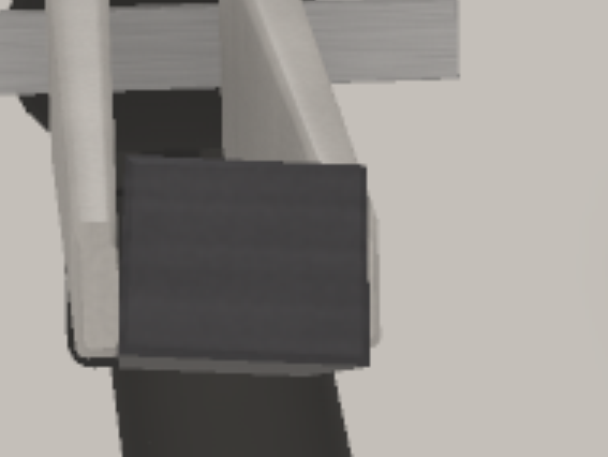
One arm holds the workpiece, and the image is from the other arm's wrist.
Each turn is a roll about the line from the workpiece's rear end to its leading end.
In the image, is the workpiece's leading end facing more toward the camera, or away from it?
toward
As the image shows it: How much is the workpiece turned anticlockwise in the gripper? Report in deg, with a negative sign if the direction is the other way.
-4
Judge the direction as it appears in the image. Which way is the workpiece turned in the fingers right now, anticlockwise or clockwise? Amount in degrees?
clockwise, 4°
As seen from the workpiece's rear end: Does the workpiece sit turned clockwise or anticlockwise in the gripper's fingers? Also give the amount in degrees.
anticlockwise, 4°
